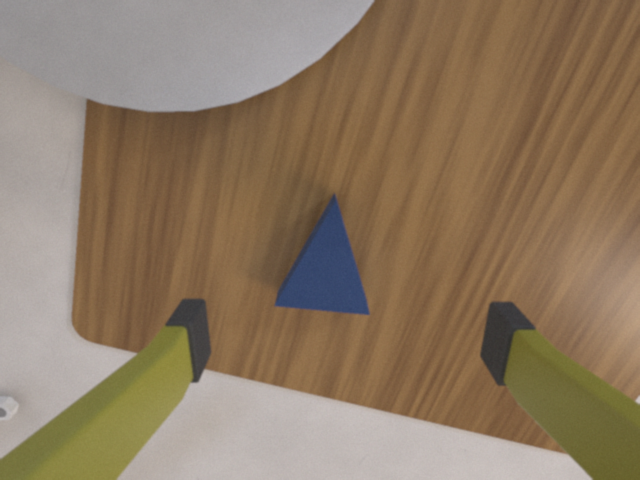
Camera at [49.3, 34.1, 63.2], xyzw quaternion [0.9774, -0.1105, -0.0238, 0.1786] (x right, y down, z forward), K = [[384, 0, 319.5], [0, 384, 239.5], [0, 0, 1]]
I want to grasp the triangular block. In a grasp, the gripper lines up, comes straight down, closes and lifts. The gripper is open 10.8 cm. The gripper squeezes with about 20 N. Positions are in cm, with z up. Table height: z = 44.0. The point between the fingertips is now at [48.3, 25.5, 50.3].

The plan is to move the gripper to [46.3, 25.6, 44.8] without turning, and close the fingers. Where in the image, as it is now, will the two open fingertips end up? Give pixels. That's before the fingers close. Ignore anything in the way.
[201, 271] and [404, 273]

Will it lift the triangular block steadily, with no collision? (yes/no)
yes
